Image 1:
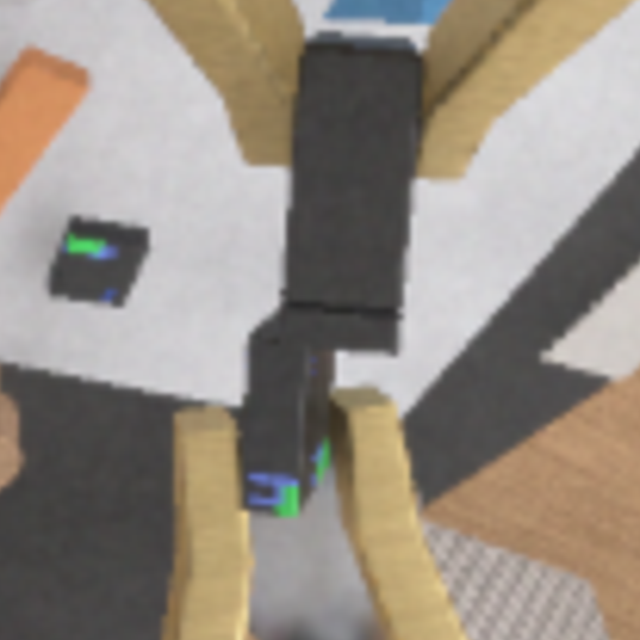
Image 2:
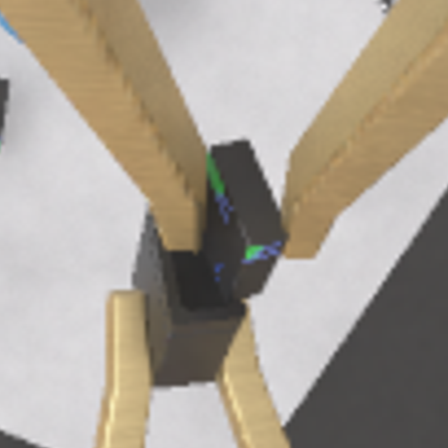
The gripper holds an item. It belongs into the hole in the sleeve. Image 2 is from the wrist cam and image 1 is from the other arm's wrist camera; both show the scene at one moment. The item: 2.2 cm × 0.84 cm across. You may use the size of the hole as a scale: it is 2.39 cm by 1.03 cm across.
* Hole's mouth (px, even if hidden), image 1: [339, 322]
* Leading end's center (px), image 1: [295, 320]
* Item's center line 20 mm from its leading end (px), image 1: [286, 456]
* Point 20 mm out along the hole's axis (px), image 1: [329, 459]
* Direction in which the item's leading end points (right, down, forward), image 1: [0.10, -0.99, -0.13]
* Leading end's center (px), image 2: [225, 252]
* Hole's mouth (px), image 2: [196, 255]
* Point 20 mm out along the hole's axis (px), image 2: [213, 206]
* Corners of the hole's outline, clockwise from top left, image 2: [162, 206], [210, 202], [232, 306], [182, 312]
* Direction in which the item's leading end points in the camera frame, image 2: [-0.27, 0.45, 0.85]
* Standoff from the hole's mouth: 0.2 mm
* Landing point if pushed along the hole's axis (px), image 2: [225, 252]
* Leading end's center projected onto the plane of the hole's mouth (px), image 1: [296, 319]
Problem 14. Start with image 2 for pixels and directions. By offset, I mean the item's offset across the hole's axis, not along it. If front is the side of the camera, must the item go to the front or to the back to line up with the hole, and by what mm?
To the front, 2.9 mm.
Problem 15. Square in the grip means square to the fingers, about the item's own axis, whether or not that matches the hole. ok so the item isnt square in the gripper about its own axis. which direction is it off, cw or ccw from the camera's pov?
ccw
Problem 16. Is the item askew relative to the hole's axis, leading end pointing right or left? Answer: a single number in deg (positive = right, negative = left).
0
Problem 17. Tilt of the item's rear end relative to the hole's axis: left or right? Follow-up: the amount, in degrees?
0°
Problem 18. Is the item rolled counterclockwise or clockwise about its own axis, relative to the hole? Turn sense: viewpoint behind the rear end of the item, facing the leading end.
Counterclockwise
